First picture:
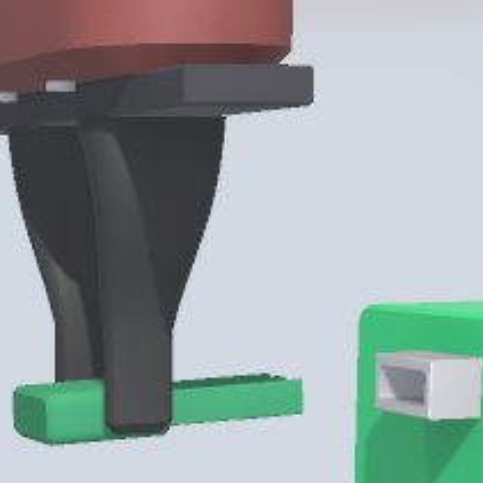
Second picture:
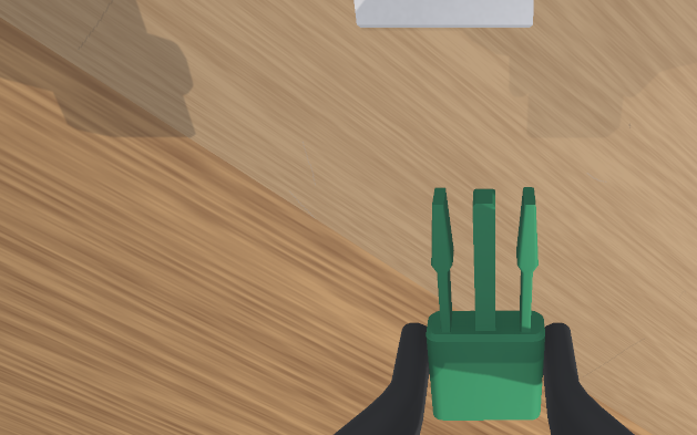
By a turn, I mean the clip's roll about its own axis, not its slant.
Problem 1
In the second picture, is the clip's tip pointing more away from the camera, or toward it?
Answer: toward
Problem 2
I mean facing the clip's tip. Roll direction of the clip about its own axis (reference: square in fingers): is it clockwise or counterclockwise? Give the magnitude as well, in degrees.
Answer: 0.0 degrees
